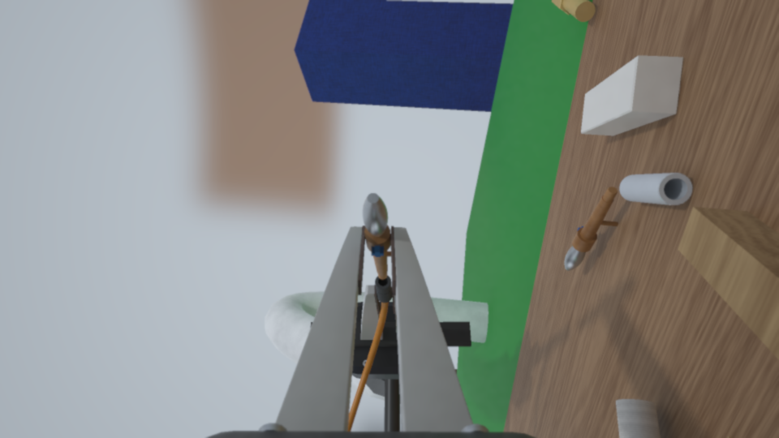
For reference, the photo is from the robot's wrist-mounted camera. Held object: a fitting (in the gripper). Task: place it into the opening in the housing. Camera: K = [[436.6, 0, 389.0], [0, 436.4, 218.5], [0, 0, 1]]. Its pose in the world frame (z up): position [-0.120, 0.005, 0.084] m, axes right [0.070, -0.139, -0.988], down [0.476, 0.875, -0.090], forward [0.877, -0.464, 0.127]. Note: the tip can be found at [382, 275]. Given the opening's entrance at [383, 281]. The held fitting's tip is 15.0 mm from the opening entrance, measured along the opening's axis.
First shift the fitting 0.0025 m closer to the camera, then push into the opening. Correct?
No. That move goes the wrong way. Shift the fitting 0.0025 m farther from the camera. Then push it straight in.

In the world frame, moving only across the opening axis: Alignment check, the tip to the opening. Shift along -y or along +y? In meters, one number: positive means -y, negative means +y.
0.0024

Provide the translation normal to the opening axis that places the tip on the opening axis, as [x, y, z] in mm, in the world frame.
[0.0, -2.4, 0.9]

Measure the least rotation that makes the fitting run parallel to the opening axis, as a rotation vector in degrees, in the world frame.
[0, 0, 0]

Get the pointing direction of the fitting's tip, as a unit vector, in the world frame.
[1.00, 0.00, 0.04]

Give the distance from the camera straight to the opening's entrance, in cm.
22.4 cm

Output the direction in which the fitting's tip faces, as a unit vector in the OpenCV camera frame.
[0.03, 0.47, 0.88]

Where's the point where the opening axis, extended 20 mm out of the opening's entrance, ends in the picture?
[381, 266]

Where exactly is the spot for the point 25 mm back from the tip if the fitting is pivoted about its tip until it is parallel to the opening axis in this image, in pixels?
[380, 254]

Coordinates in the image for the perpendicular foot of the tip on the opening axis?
[381, 270]
